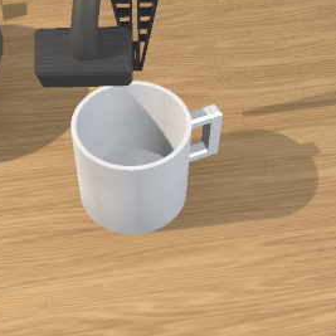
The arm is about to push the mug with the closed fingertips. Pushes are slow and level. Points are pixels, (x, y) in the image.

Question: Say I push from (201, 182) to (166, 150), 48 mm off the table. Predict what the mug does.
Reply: It slides, and turns counterclockwise by about 10° (seen from above).
